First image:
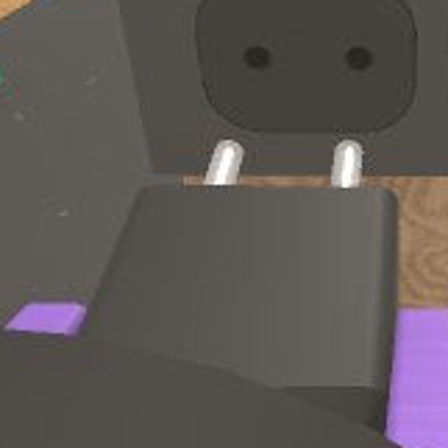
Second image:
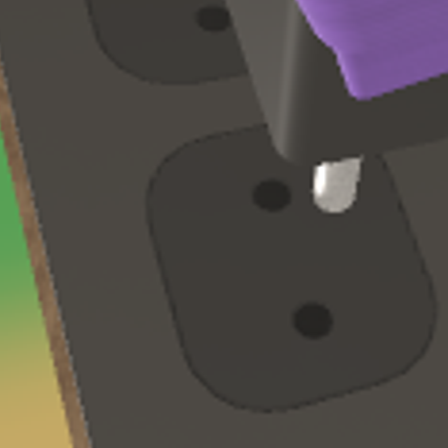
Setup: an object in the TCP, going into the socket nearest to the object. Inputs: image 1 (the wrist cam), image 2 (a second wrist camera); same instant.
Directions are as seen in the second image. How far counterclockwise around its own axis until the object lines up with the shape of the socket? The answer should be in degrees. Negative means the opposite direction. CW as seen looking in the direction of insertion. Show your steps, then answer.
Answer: Across its tip, its midline runs from (289, 128) to (326, 121)
Matched to the socket, that would run from (289, 128) to (326, 121)
So it's rolled about 0°
Answer: 0

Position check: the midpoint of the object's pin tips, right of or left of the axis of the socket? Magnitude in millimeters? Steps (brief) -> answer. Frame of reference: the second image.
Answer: Tip at (307, 125), socket at (292, 254)
Gap along the axis ≈ 29.6 mm
Pushed straight in, it lands at (293, 253)
Its miss has a component of 0.8 px right
Scale that way ≈ 7.87 px/mm
Offset = 0.8 / 7.87 = 0.1 mm
Answer: right, 0.1 mm
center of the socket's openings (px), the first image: (308, 59)
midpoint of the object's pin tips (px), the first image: (289, 149)
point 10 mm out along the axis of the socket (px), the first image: (302, 86)
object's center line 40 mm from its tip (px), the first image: (250, 332)
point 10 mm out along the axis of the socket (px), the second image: (296, 215)
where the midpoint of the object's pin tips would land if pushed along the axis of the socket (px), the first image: (308, 60)

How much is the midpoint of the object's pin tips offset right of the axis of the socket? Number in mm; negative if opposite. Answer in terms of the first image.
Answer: 0.1
